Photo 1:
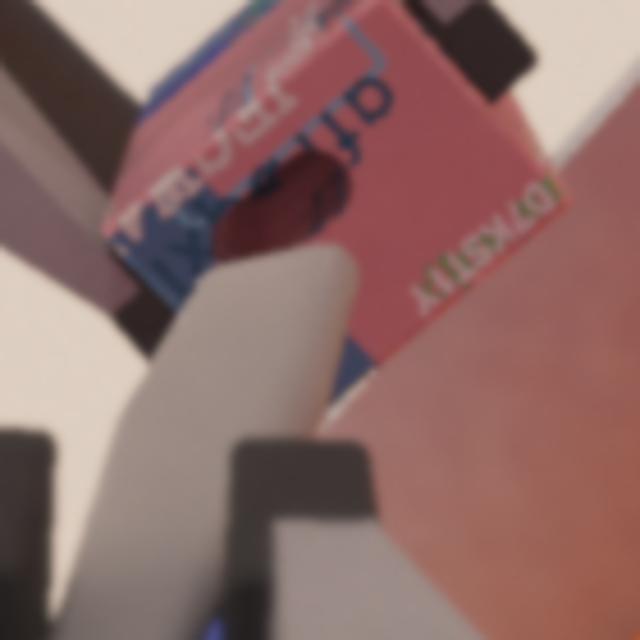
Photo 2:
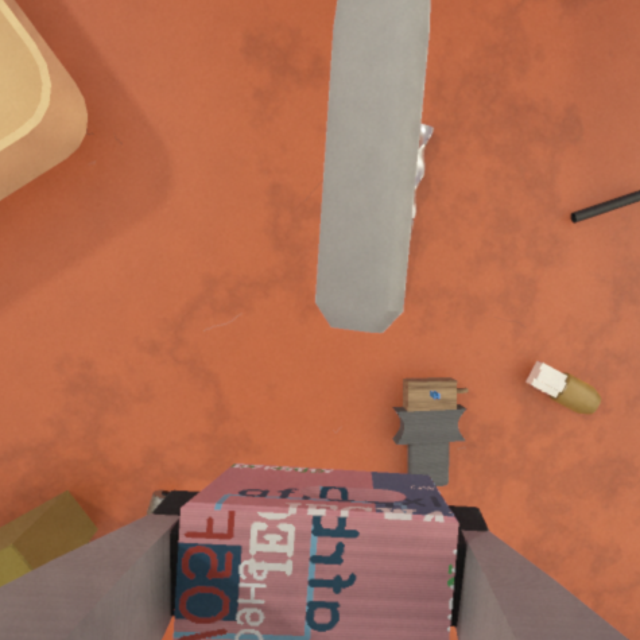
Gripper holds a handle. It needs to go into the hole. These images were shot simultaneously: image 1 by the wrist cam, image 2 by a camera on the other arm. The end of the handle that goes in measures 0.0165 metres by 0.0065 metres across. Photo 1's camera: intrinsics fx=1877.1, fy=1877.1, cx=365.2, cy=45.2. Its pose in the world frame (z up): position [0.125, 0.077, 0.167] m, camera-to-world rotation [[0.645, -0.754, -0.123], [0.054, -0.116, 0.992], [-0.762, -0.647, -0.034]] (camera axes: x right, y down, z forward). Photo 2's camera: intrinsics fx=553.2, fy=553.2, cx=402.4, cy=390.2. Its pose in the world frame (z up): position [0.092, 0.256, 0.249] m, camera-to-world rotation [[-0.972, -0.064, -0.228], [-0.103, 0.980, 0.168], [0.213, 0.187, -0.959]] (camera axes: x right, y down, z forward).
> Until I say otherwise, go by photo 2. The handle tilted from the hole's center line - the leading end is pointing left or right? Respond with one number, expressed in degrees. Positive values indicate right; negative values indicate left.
0

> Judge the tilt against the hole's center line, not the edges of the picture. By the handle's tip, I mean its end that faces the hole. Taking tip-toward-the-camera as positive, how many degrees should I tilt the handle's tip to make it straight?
7 degrees

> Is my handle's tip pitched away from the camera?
Yes.

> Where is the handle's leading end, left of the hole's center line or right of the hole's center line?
Left

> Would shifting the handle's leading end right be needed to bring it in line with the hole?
Yes

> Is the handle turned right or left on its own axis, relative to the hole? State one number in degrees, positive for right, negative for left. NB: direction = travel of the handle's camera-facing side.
-28

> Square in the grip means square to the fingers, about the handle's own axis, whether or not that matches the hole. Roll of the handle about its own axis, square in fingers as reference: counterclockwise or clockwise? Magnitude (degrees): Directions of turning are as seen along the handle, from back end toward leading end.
Counterclockwise, 17°

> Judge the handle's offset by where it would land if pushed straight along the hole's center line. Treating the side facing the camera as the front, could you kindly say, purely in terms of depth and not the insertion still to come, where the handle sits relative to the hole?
In front of it

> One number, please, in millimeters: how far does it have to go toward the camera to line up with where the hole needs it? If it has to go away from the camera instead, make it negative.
-1.5 mm
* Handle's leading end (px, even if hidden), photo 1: (281, 277)
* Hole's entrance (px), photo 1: (281, 215)
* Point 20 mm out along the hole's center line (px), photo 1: (280, 268)
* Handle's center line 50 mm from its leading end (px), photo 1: (216, 428)
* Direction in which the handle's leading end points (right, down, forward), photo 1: [0.05, -0.10, 0.99]
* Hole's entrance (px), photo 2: (352, 493)
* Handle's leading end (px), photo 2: (356, 329)
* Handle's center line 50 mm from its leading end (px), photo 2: (381, 17)
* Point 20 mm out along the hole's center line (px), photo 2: (360, 383)
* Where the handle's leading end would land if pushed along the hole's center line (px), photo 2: (344, 495)
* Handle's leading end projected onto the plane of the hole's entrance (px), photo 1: (281, 198)

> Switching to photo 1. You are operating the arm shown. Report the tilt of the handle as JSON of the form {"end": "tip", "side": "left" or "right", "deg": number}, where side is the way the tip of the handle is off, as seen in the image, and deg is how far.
{"end": "tip", "side": "right", "deg": 5}

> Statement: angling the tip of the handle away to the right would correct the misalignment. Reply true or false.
false
